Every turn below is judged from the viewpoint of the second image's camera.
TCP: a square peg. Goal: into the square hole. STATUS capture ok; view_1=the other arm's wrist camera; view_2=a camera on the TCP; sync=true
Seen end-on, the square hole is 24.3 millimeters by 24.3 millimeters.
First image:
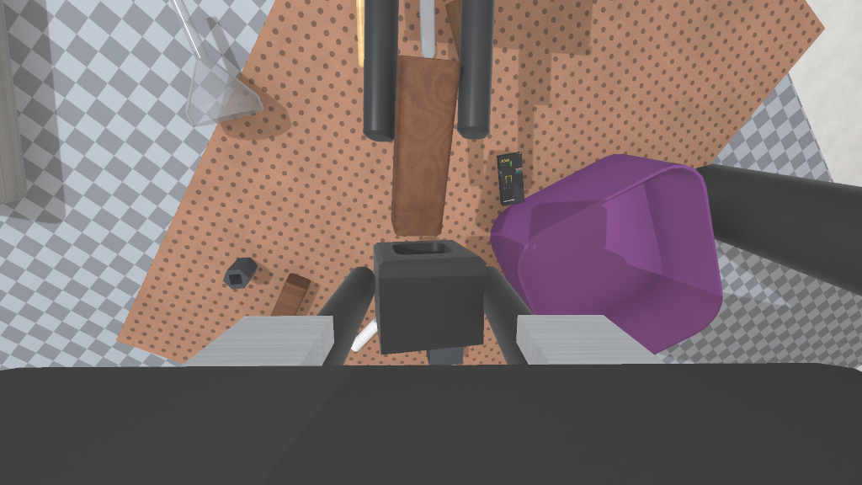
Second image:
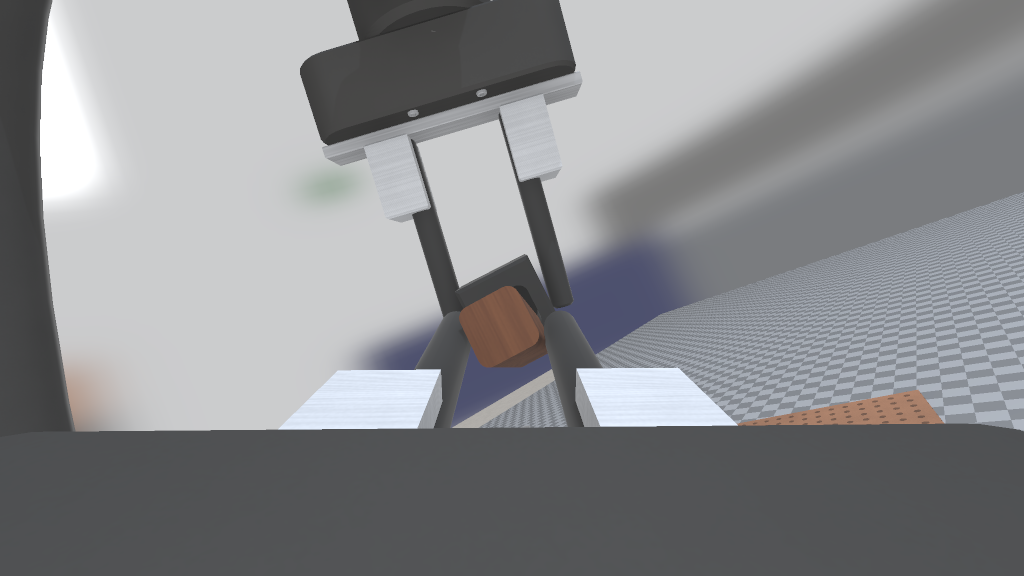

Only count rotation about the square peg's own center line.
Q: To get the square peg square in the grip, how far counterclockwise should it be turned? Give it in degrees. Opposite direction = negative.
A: -27
